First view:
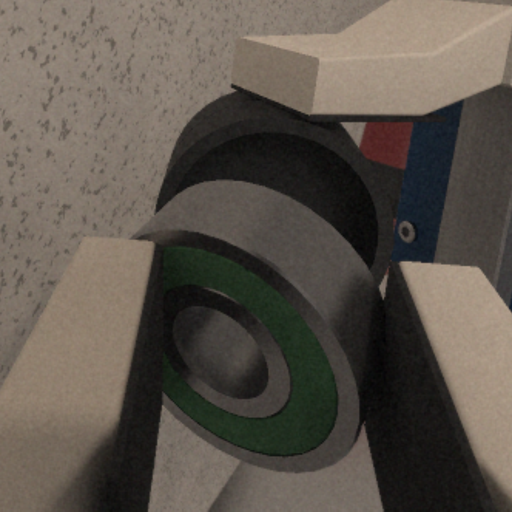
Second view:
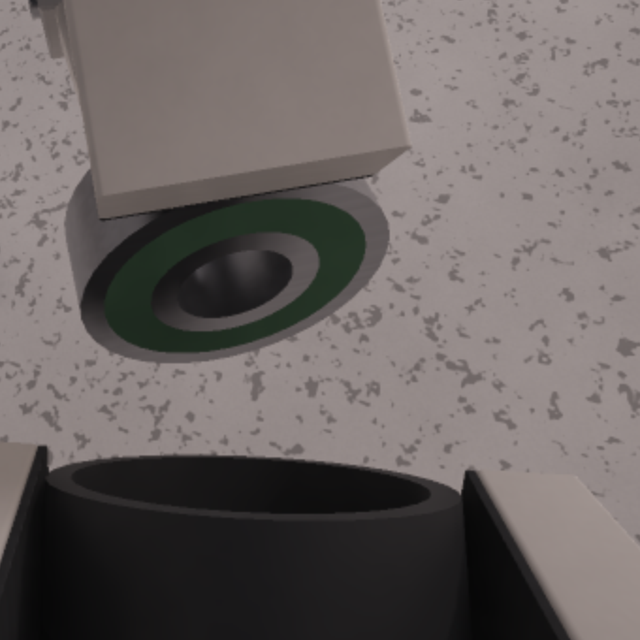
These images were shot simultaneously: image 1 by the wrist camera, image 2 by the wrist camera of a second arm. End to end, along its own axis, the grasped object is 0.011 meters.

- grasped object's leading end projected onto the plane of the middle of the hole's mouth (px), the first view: (253, 231)
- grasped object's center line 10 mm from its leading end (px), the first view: (220, 349)
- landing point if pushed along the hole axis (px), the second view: (238, 474)
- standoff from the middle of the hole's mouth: 18 mm

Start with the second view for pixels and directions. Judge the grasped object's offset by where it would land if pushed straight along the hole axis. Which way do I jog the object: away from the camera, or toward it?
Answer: toward

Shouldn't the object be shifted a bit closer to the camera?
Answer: Yes
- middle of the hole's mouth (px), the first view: (270, 232)

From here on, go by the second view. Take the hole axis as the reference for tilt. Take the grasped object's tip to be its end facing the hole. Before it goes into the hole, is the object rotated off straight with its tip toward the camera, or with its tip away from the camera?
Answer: It's rotated with its tip toward the camera.

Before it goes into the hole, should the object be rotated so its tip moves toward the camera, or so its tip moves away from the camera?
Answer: It should be rotated so its tip moves away from the camera.
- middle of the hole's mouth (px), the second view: (243, 479)
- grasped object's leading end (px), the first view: (258, 294)
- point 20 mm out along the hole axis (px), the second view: (239, 263)
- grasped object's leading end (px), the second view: (235, 286)
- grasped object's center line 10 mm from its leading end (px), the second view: (208, 210)
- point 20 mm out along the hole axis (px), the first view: (281, 304)

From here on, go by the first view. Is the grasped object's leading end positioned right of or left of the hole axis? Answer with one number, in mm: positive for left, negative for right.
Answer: 3

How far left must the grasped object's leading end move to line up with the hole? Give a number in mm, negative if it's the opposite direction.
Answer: -3
